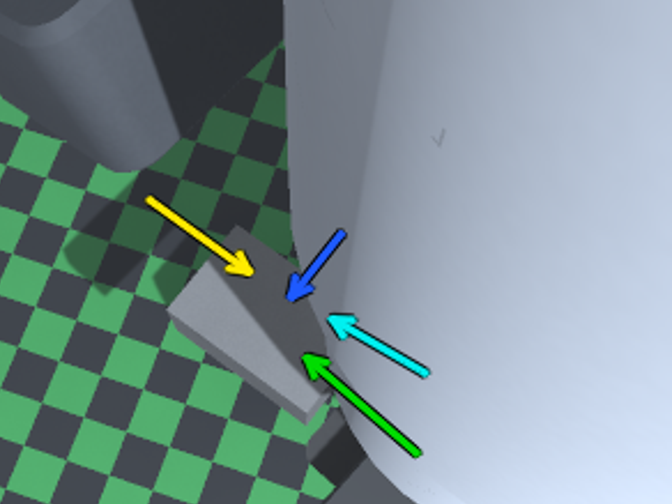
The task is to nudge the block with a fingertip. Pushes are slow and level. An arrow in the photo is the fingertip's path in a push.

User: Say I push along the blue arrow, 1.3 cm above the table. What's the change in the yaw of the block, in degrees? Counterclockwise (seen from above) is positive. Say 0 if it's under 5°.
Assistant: 0
